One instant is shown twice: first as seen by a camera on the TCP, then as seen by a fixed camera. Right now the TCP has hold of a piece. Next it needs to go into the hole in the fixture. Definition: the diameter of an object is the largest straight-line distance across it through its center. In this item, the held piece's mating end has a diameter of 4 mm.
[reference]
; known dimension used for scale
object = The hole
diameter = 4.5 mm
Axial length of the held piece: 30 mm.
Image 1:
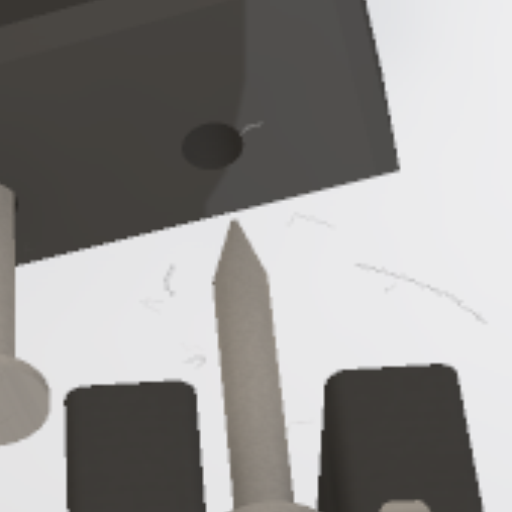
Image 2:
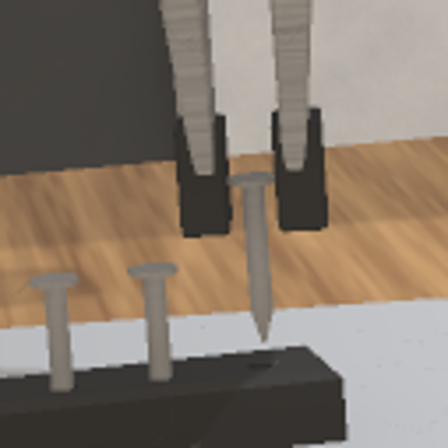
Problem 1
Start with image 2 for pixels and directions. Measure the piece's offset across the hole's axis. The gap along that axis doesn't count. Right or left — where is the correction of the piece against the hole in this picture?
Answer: Left
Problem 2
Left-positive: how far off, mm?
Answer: -1.1 mm
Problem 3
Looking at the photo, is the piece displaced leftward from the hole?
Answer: No
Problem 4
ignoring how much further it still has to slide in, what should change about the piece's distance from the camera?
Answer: make it farther
